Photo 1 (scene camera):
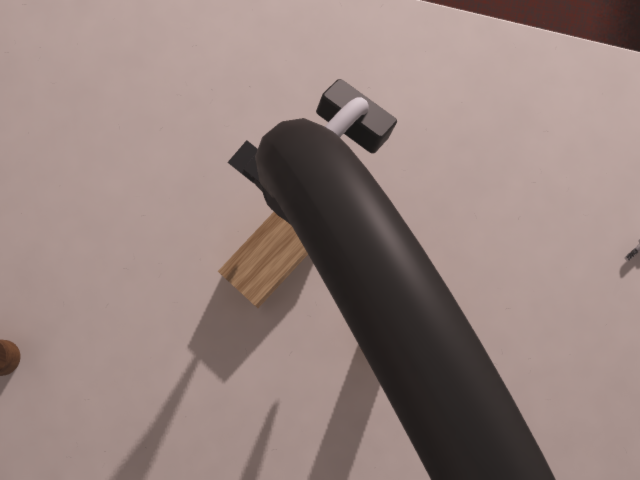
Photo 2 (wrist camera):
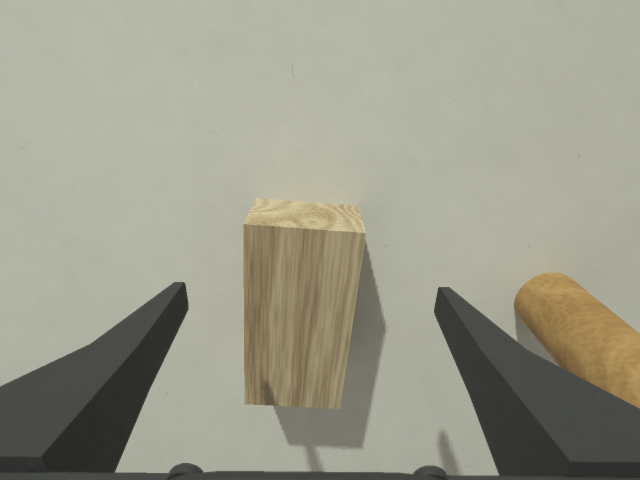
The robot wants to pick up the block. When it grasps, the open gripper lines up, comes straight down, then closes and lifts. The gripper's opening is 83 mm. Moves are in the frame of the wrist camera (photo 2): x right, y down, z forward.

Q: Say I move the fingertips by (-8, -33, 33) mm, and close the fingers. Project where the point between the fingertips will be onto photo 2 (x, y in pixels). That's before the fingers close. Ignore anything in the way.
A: (295, 206)

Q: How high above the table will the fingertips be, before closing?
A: 23 mm

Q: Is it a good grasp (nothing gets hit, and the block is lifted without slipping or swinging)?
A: No.

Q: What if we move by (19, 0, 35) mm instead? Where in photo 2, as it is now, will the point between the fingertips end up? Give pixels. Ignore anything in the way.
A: (358, 284)
